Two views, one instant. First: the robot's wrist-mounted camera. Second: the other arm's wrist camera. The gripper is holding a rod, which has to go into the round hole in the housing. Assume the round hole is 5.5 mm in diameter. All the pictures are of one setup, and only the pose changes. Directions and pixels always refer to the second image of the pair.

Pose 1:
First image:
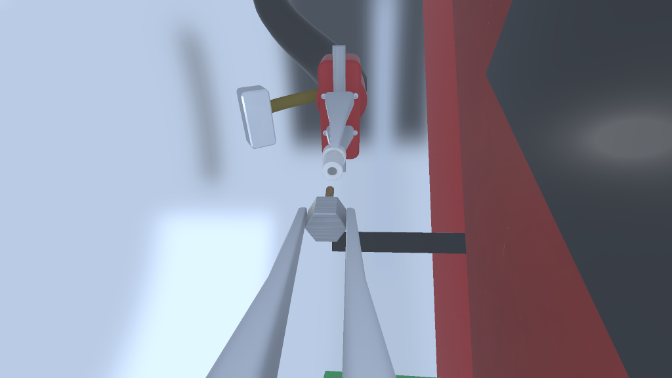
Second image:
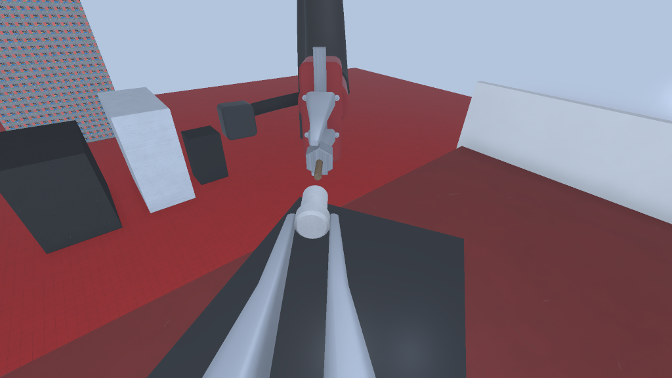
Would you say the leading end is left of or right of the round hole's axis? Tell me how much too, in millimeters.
0.0 mm

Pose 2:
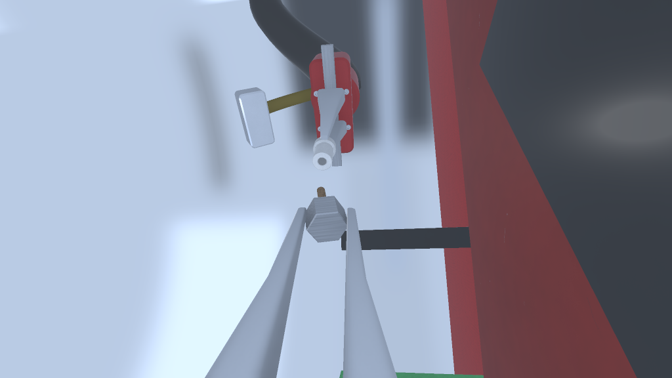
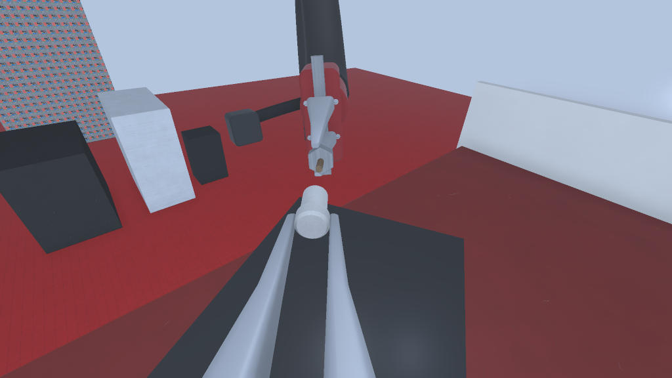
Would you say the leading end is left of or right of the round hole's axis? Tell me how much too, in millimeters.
Right, 0.3 mm

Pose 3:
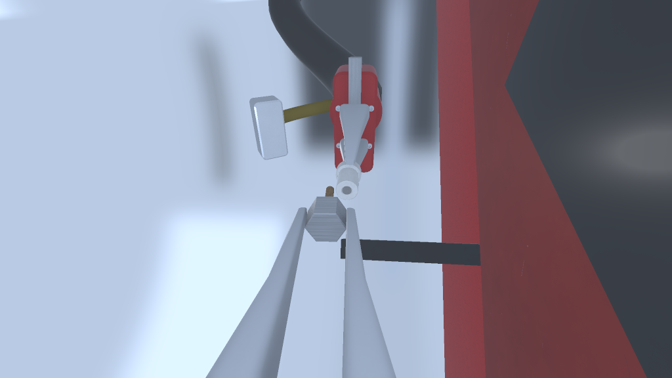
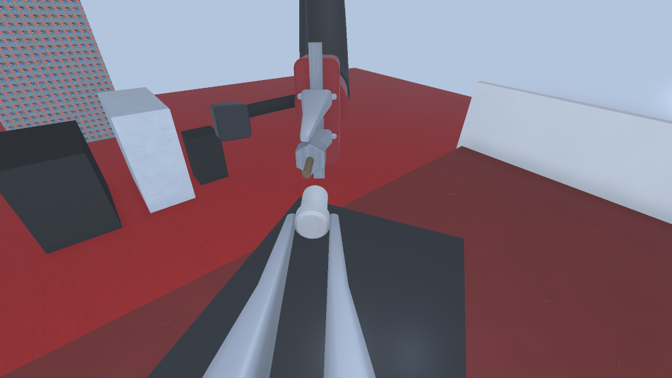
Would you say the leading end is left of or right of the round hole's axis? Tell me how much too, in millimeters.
Left, 6.2 mm
